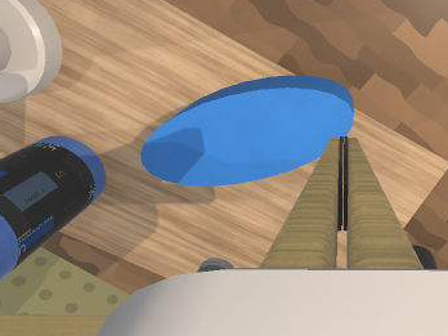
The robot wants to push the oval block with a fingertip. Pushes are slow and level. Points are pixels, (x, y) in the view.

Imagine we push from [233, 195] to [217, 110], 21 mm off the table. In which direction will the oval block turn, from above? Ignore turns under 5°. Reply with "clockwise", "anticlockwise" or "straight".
clockwise
